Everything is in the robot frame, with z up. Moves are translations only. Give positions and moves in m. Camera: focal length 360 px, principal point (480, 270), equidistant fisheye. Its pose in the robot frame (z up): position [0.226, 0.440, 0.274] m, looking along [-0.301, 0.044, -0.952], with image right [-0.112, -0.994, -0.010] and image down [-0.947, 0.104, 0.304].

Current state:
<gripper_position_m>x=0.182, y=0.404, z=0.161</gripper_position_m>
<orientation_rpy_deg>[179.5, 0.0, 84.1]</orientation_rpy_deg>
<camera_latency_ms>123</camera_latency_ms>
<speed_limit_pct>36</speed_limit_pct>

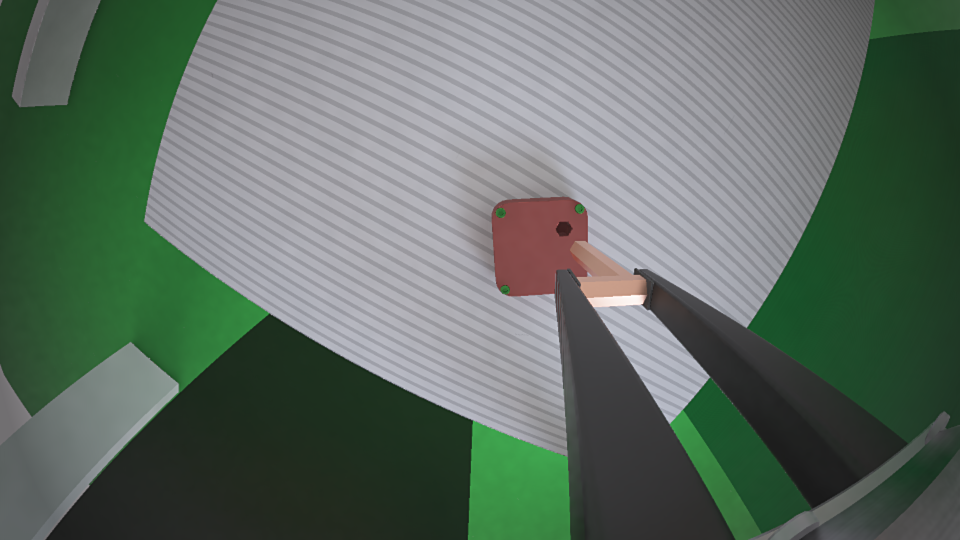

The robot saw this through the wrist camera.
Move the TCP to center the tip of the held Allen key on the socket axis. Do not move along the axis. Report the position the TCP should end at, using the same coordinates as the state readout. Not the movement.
x=0.181, y=0.400, z=0.161
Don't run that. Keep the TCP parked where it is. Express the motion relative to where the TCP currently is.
x=0.000, y=0.000, z=0.000
